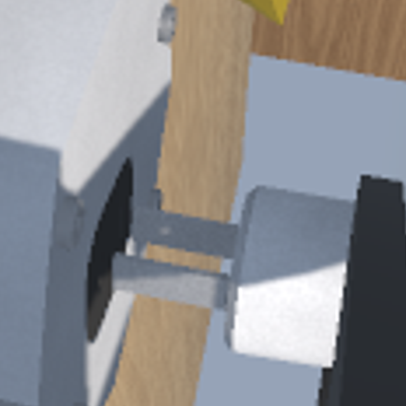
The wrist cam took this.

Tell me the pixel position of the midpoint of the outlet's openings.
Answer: x=110, y=248
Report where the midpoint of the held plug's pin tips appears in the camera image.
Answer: x=122, y=245
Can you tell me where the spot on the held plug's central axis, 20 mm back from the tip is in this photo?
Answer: x=244, y=269
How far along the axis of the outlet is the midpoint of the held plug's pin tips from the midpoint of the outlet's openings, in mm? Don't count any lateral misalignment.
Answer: 1.6 mm
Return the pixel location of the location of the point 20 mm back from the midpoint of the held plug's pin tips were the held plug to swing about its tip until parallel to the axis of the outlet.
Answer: x=244, y=269
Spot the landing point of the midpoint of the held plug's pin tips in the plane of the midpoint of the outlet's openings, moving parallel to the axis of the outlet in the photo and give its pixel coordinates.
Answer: x=112, y=243
